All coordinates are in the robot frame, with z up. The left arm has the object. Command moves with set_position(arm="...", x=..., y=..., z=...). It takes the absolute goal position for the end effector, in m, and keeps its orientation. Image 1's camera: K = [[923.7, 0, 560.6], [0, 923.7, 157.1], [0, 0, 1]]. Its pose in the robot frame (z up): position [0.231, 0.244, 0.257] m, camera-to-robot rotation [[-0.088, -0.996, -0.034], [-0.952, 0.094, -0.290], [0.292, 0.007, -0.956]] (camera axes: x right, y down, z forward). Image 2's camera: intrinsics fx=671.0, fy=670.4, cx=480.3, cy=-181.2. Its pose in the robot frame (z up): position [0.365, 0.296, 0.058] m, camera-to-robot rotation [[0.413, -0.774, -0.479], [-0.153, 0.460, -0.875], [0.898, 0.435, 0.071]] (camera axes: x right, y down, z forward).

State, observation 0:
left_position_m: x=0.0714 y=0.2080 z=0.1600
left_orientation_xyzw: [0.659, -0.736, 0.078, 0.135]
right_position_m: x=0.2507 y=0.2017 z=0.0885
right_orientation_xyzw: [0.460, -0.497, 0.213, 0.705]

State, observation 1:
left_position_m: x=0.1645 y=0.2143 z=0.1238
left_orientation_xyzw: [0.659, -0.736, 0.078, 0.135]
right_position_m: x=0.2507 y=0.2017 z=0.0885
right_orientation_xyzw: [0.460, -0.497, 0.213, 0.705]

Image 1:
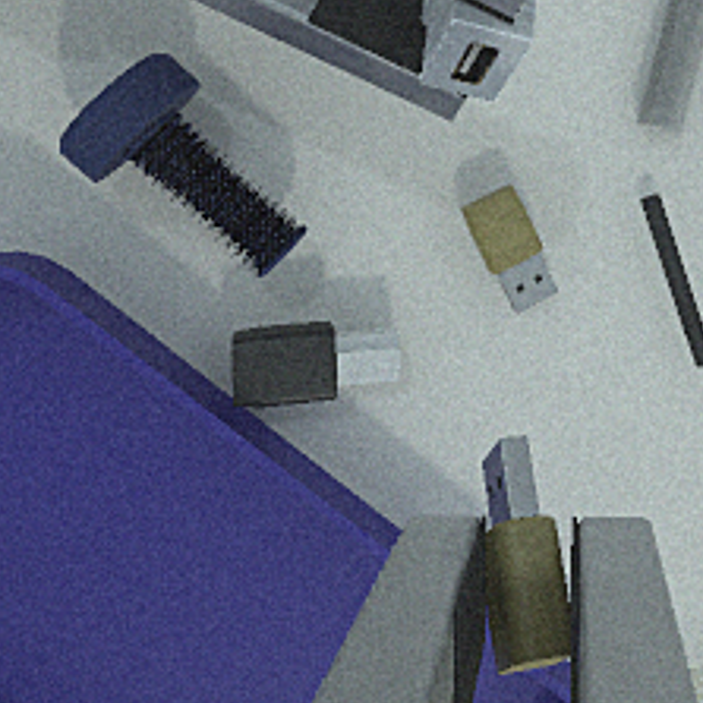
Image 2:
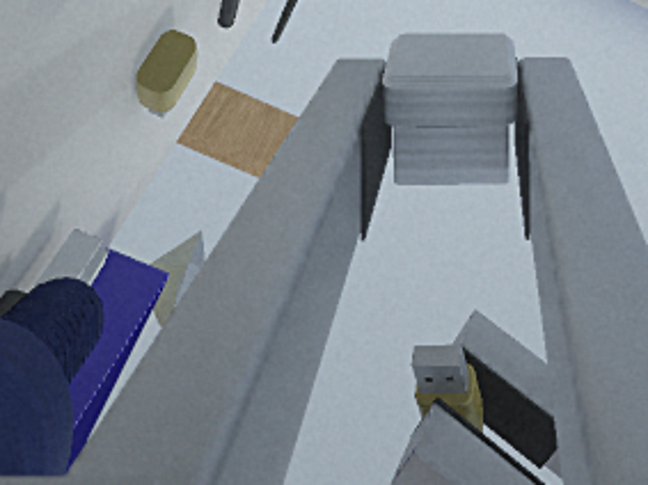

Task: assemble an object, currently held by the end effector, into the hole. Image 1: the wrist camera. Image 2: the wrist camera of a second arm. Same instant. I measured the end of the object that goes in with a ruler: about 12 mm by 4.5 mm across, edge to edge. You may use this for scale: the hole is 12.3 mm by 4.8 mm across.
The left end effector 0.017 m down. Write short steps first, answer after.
Now at x=0.1645 y=0.2143 z=0.1238
Move by x=0.0000 y=0.0000 z=-0.0170
x: 0.1645 + 0.0000 = 0.1645
y: 0.2143 + 0.0000 = 0.2143
z: 0.1238 - 0.0170 = 0.1068
Answer: set_position(arm="left", x=0.1645, y=0.2143, z=0.1068)

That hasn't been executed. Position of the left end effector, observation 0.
x=0.0714 y=0.2080 z=0.1600

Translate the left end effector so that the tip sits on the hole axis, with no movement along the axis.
set_position(arm="left", x=0.1705, y=0.2253, z=0.1289)
